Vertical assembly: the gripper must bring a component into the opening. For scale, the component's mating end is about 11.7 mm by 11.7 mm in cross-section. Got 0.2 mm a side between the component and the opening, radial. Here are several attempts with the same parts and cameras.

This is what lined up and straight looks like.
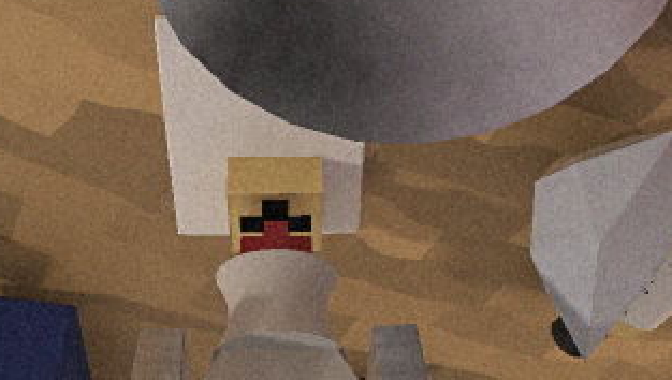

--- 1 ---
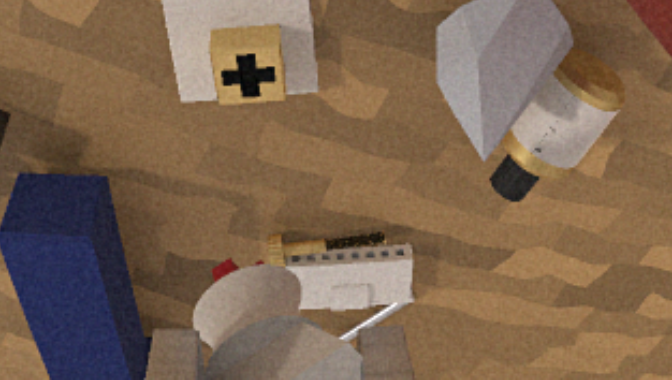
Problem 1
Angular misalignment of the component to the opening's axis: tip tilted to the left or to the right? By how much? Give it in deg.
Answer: Left, 10°
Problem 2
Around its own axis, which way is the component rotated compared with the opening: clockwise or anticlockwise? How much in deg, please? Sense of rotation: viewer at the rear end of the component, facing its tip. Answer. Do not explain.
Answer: Anticlockwise, 26°
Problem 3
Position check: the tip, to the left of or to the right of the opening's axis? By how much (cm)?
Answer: Left, 0.05 cm
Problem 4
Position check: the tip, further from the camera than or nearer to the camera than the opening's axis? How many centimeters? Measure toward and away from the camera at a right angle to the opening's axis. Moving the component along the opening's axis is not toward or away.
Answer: Further, 0.28 cm

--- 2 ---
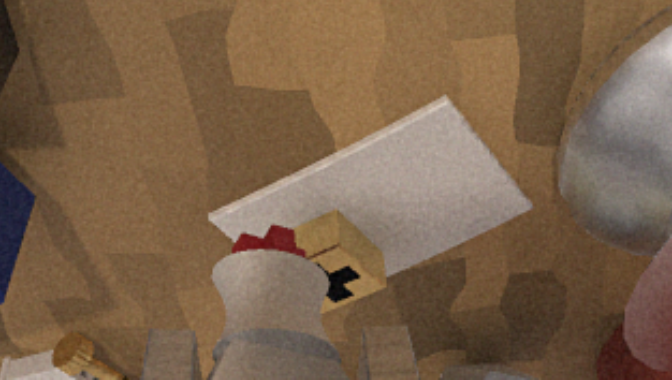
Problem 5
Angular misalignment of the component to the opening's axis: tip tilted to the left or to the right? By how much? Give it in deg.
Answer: Left, 4°
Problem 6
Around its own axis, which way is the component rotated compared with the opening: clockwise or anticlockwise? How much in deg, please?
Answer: Anticlockwise, 29°
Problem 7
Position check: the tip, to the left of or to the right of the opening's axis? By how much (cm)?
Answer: Left, 0.98 cm
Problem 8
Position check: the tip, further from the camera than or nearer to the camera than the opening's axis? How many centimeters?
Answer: Nearer, 1.29 cm

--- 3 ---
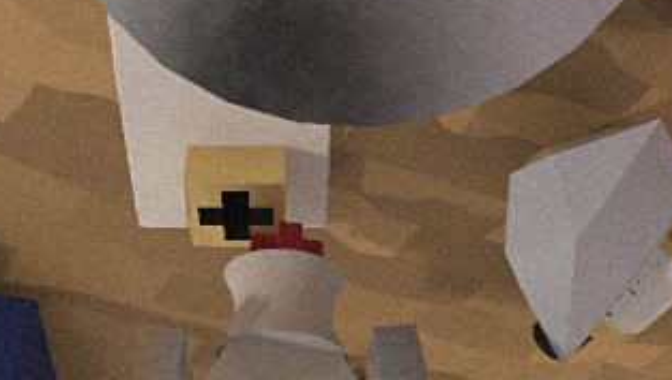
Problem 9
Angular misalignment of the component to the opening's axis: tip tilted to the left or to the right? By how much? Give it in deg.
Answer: Right, 3°
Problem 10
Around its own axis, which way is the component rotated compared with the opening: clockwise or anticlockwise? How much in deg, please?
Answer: Clockwise, 9°
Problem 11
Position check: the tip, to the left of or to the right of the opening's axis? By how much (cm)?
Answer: Right, 0.81 cm
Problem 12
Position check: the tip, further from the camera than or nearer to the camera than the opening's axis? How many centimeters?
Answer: Further, 0.63 cm

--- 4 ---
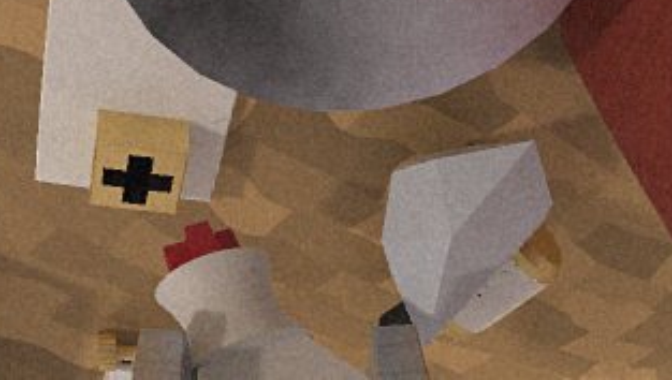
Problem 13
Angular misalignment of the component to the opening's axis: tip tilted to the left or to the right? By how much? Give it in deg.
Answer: Left, 16°
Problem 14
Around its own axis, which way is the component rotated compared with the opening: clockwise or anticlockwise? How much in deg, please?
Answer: Anticlockwise, 13°
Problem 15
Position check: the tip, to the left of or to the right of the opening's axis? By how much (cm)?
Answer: Right, 0.98 cm
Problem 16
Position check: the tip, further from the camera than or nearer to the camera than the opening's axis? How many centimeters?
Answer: Further, 0.16 cm

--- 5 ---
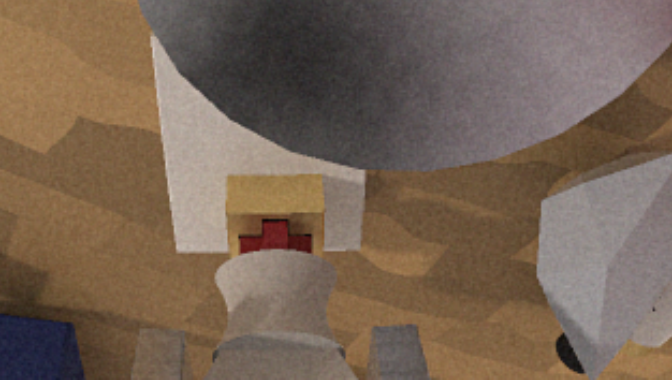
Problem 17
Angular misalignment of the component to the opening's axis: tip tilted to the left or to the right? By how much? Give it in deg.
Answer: 0°
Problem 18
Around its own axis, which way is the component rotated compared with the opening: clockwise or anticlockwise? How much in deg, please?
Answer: 0°
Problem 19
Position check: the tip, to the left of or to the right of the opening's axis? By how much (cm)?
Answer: Left, 0.01 cm
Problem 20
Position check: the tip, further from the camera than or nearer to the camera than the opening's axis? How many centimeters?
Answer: Nearer, 0.01 cm
